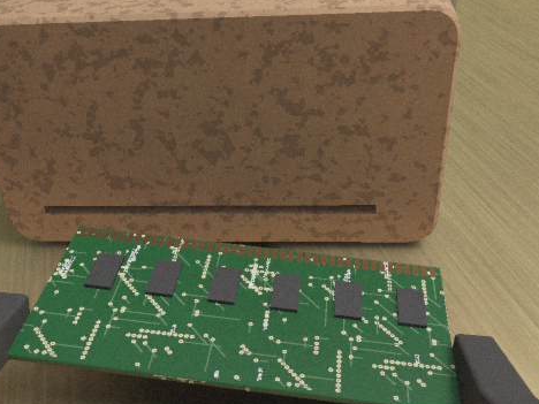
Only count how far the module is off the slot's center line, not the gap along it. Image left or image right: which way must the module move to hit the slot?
Image left
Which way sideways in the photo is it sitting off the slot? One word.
right
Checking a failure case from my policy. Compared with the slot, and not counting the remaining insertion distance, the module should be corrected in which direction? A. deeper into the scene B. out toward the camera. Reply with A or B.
A
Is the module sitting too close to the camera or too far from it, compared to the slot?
Too close
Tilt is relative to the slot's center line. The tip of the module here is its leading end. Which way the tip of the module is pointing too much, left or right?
It points too much to the right.
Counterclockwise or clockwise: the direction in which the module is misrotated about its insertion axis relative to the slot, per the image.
clockwise
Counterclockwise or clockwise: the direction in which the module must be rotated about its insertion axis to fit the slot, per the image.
counterclockwise
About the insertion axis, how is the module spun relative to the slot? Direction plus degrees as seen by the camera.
CW 6°
